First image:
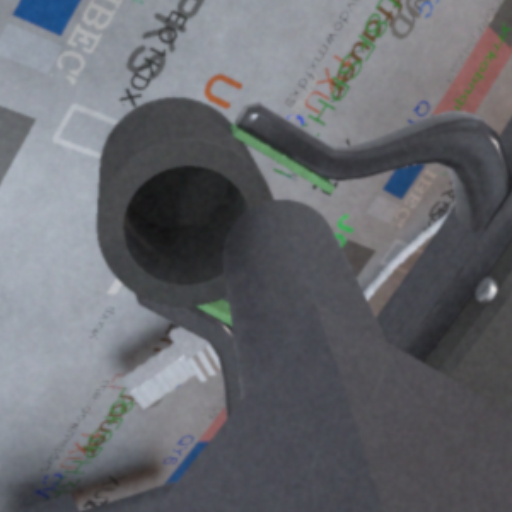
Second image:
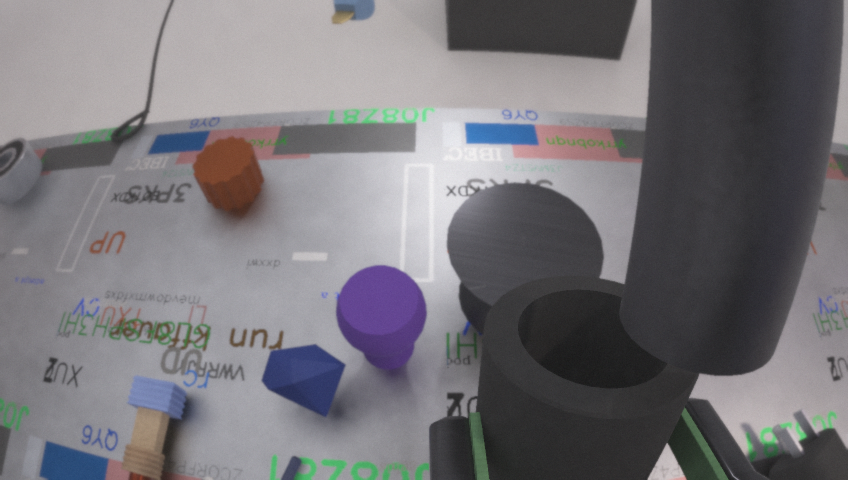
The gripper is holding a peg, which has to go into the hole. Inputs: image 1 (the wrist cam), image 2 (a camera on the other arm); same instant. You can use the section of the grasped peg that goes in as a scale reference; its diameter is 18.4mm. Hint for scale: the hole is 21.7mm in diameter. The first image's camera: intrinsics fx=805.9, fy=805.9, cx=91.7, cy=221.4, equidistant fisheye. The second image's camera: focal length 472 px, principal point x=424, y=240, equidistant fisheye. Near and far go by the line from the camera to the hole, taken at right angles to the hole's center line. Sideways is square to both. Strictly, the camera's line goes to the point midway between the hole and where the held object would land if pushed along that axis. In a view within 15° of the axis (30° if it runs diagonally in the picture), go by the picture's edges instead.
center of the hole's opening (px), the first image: x=187, y=227
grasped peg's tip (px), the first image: x=280, y=254
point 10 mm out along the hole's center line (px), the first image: x=192, y=250
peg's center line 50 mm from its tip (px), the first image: x=335, y=441
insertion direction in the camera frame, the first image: [0.02, -0.36, 0.93]
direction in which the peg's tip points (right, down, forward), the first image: [0.09, -0.35, 0.93]
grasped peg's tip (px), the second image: x=699, y=322
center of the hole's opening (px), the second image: x=596, y=332
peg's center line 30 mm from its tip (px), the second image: x=746, y=31
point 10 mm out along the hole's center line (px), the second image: x=610, y=269
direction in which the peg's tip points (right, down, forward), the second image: [0.02, 0.92, 0.40]
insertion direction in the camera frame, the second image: [0.00, 0.89, 0.45]
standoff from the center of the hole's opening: 10 mm
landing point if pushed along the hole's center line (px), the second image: x=671, y=392
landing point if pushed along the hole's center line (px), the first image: x=268, y=229

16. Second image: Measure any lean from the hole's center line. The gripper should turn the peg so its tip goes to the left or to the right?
So the tip goes to the left.

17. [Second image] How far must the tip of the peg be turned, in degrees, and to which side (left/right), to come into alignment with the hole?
3 degrees, left

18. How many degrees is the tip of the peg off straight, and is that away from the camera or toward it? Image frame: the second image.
2°, toward the camera

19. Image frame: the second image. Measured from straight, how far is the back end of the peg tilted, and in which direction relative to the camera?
2°, away from the camera

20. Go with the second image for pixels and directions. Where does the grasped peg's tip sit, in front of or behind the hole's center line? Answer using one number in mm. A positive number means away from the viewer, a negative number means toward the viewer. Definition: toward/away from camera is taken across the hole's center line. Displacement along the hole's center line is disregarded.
-7

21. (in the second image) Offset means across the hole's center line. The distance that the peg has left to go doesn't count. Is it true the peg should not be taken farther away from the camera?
No

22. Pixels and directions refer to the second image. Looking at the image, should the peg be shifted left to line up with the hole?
Yes

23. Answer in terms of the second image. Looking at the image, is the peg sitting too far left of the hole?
No
